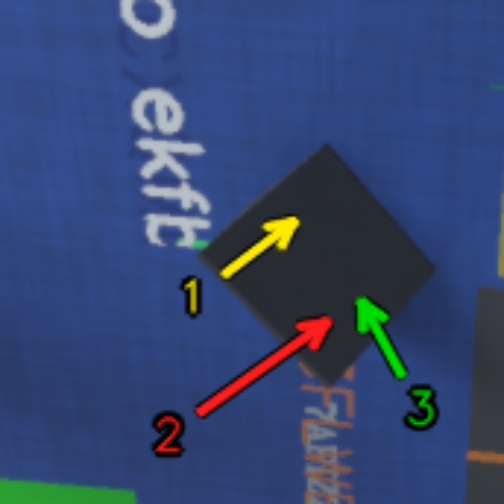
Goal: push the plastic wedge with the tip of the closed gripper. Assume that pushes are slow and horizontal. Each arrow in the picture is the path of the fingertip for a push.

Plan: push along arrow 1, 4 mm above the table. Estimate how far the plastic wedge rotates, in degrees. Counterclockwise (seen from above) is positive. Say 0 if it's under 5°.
-38
